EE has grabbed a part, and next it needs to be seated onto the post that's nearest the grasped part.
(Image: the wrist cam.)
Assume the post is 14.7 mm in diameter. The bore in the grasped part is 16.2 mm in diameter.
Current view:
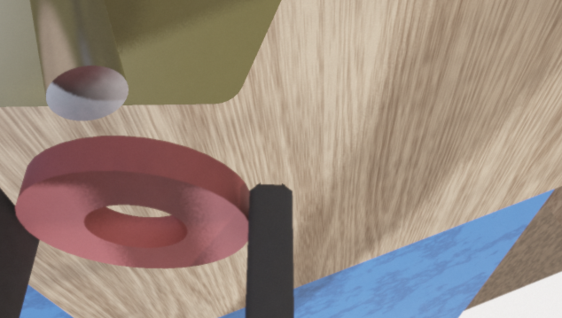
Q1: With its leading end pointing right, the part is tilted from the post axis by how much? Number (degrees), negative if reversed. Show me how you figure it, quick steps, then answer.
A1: Leading end at (141, 195)
10 mm back along its center line: (132, 253)
If it were straight, that would be at (155, 249)
The difference has a component of 23.3 px left
At about 6.68 px/mm, that's 23.3 / 6.68 = 3.5 mm
Its tail end leans asin(3.5 / 10) = 20° that way, so its leading end points right
Answer: 20
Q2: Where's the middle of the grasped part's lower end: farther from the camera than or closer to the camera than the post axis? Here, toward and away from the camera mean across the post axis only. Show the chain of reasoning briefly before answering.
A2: Leading end at (141, 195), post at (88, 94)
Gap along the axis ≈ 23.4 mm
Pushed straight on, it lands at (114, 93)
Its miss has a component of 3.9 px farther from the camera
Scale that way ≈ 3.68 px/mm
Offset = 3.9 / 3.68 = 1.1 mm
Answer: Farther
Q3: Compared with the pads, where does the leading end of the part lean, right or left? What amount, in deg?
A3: 0 deg
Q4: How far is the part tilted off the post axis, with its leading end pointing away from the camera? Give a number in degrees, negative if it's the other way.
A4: -4
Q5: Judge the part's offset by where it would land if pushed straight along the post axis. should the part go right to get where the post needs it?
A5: no
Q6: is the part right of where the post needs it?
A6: yes
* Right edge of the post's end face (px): (128, 86)
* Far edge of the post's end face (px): (95, 119)
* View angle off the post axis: 47 deg
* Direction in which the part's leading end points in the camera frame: [0.02, -0.84, 0.55]
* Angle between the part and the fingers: 0 deg
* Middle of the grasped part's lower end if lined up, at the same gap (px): (111, 199)
